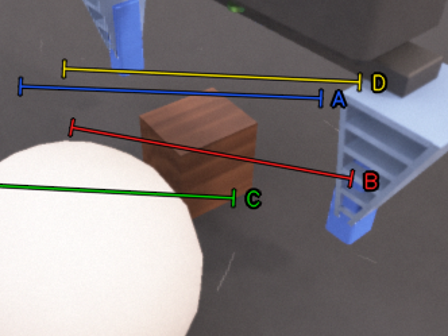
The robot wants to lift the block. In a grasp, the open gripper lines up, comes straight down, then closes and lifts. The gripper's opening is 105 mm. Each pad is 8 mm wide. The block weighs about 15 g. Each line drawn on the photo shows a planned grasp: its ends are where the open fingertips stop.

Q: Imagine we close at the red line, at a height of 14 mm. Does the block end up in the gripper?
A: Yes.
